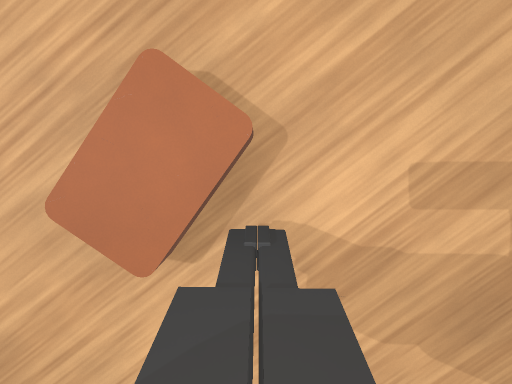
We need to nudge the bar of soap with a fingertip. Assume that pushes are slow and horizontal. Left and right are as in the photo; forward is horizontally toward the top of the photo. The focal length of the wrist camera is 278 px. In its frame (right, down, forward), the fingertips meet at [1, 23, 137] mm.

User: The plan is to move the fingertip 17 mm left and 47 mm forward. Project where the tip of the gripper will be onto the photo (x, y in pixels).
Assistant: [222, 141]

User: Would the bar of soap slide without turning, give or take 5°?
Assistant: No.
